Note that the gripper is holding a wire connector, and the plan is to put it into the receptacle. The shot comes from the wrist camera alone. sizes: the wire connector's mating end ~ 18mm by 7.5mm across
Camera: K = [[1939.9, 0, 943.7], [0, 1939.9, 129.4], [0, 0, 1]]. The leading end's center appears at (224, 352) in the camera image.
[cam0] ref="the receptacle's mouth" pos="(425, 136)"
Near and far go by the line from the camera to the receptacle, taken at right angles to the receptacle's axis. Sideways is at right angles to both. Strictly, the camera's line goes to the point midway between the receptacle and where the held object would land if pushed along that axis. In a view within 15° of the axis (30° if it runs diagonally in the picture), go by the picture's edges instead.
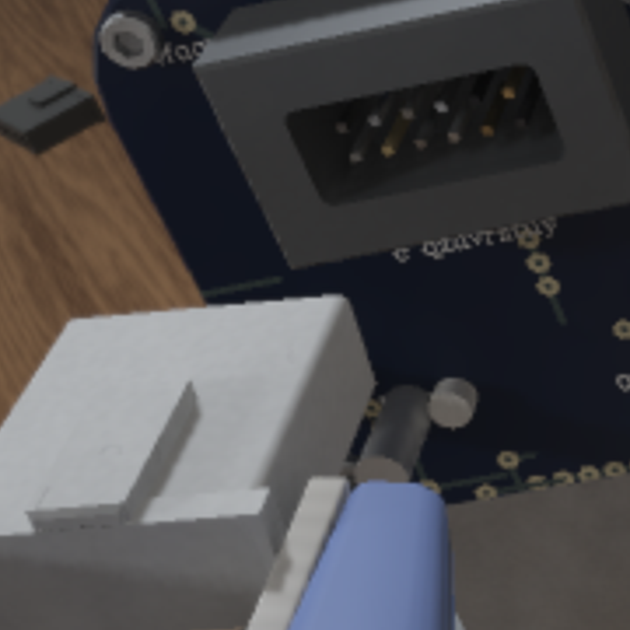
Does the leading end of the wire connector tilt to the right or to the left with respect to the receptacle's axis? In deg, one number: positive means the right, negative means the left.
-1

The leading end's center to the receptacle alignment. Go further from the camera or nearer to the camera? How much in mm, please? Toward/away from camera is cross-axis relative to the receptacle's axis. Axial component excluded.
9 mm nearer

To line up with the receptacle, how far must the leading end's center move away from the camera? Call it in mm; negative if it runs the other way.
-9

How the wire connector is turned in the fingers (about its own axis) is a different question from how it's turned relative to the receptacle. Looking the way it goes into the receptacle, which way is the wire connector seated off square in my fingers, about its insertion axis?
Counterclockwise

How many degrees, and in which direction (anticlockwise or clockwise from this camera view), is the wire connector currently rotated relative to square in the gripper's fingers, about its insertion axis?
7°, anticlockwise

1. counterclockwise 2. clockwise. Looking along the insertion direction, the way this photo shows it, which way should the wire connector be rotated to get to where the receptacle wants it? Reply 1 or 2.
1

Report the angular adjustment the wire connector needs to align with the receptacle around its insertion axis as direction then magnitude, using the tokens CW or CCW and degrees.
CCW 7

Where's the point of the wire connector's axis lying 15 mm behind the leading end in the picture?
(139, 515)

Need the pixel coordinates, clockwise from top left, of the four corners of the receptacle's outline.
(280, 113), (531, 61), (570, 159), (324, 208)

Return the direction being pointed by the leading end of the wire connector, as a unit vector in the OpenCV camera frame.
[0.00, -0.51, 0.86]

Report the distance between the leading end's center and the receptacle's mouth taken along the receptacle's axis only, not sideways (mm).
19

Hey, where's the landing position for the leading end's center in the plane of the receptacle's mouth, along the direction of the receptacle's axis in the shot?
(312, 193)

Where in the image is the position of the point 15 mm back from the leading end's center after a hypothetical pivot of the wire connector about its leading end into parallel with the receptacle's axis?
(134, 513)

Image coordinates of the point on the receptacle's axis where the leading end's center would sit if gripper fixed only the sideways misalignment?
(351, 291)
